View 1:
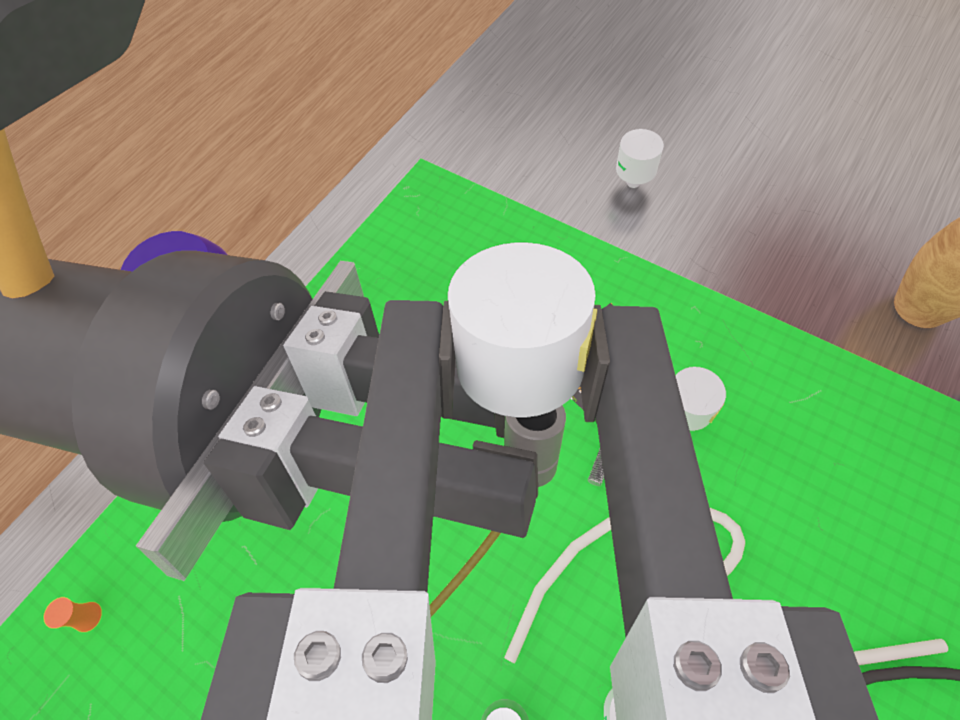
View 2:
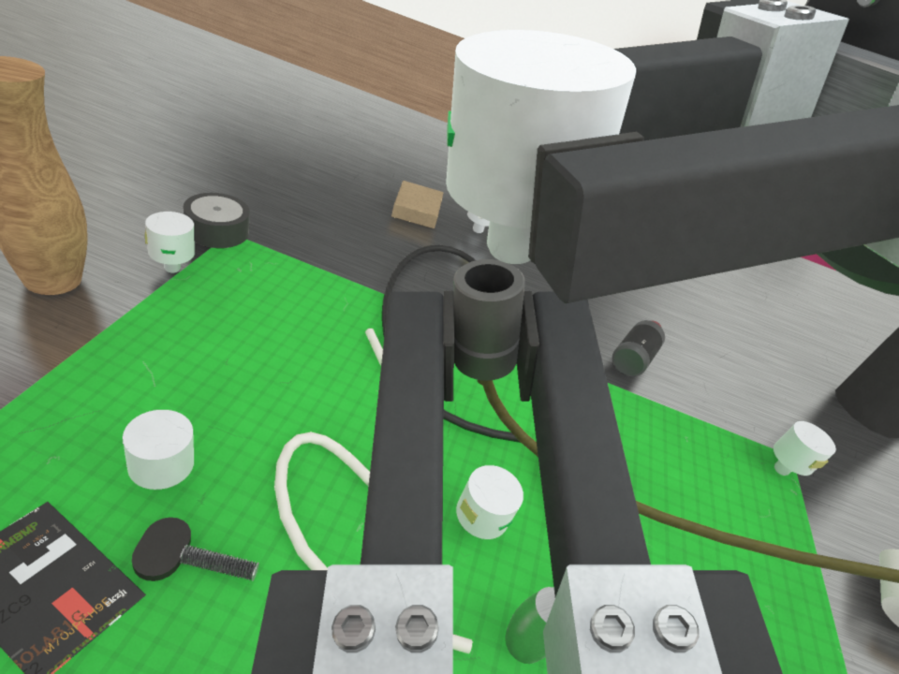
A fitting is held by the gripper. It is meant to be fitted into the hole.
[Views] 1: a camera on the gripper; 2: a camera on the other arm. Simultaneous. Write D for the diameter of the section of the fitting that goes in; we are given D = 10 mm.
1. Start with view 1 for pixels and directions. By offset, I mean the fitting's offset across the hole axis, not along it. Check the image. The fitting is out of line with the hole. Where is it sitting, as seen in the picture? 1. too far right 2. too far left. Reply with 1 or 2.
2
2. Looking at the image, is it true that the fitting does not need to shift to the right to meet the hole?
No
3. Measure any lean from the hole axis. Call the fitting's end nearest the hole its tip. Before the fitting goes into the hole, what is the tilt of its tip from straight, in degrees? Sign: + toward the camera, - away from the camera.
-4°
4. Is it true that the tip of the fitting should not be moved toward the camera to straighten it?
No
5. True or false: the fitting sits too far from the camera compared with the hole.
False
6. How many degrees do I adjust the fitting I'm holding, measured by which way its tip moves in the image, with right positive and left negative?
-2°
